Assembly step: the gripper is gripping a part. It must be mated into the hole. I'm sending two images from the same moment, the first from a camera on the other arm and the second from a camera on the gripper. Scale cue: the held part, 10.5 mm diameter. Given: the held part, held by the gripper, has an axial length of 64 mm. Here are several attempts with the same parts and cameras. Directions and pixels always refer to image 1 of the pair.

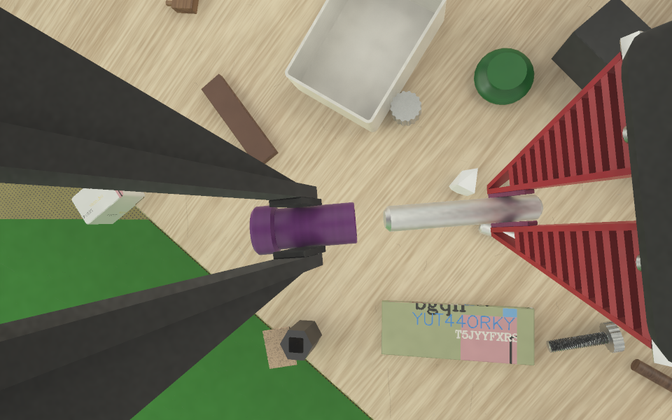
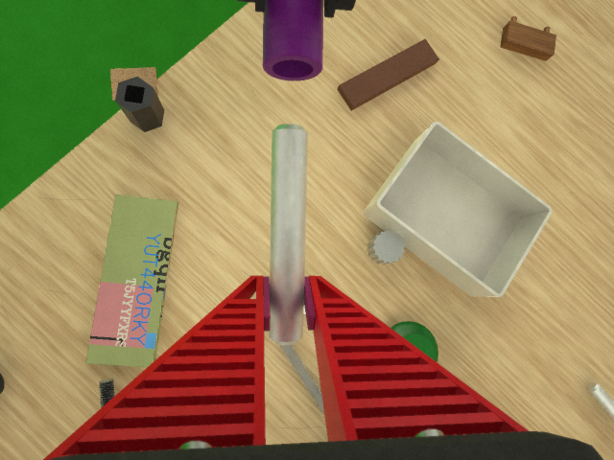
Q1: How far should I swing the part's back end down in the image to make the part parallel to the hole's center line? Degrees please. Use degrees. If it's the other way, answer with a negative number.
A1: 0
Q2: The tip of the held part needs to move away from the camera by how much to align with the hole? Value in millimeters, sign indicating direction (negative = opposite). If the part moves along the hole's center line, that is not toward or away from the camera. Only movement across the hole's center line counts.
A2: -11.6
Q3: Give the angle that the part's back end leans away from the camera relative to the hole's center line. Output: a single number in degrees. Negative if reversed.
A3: 6
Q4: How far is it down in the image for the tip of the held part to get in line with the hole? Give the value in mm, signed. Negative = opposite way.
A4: 0.4
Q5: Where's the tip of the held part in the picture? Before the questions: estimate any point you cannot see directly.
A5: (384, 219)

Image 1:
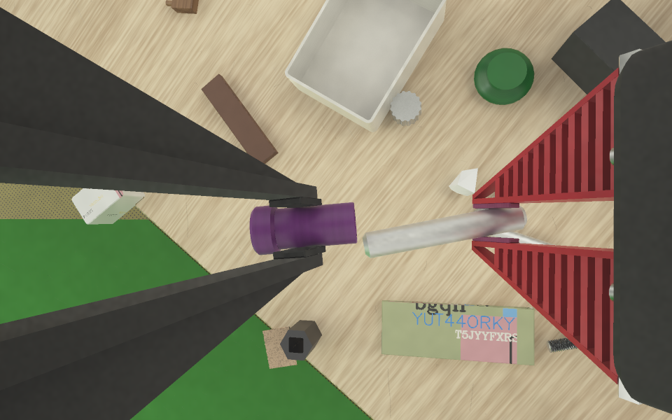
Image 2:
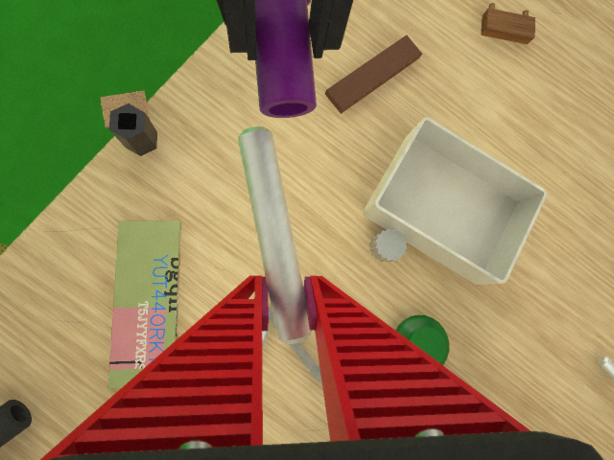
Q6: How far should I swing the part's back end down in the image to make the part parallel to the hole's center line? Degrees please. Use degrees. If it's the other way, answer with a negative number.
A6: 6
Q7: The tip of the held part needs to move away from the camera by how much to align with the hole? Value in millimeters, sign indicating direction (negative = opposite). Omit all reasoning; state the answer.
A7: -10.6
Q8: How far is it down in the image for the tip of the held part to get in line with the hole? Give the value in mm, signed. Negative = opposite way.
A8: -9.5
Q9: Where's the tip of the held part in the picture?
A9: (363, 246)

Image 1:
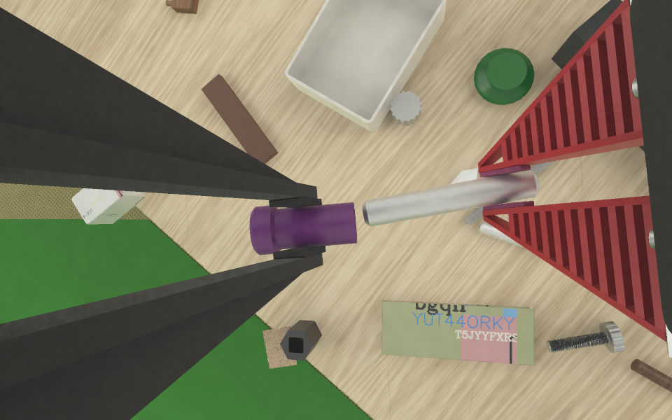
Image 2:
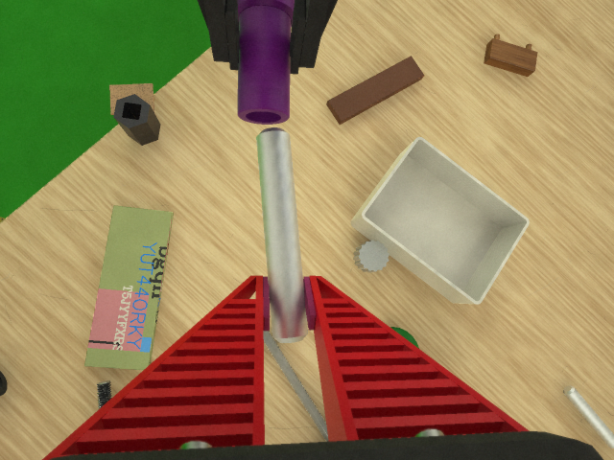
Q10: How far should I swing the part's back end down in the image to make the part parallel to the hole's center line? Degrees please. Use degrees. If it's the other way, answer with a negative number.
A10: 6
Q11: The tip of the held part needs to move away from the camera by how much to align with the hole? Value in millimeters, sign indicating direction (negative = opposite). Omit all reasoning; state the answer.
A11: -3.3
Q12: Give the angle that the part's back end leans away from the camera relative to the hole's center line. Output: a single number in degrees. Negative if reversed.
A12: -5
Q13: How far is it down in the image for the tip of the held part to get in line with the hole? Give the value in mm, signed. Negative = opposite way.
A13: 2.9
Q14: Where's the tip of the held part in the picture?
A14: (363, 214)

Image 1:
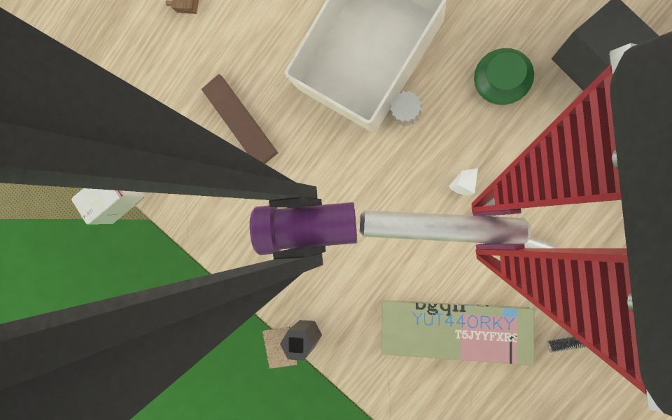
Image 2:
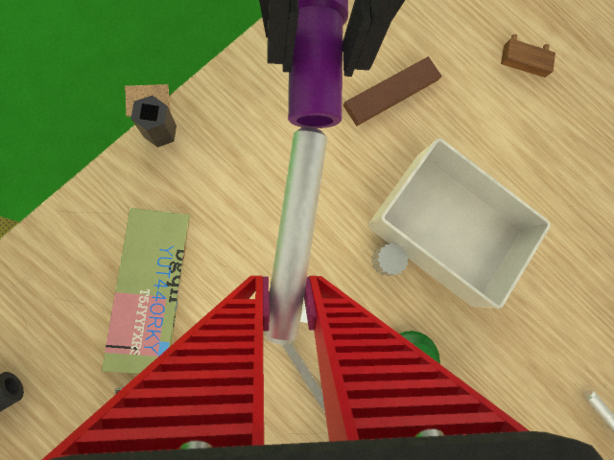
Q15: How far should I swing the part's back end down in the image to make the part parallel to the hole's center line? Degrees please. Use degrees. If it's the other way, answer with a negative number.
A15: -8
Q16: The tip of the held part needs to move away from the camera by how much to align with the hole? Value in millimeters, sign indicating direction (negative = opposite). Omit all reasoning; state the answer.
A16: -4.7
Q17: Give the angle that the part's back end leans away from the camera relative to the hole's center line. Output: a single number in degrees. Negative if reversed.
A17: 0
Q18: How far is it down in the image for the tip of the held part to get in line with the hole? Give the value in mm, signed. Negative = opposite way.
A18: -0.4
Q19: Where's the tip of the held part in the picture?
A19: (359, 223)
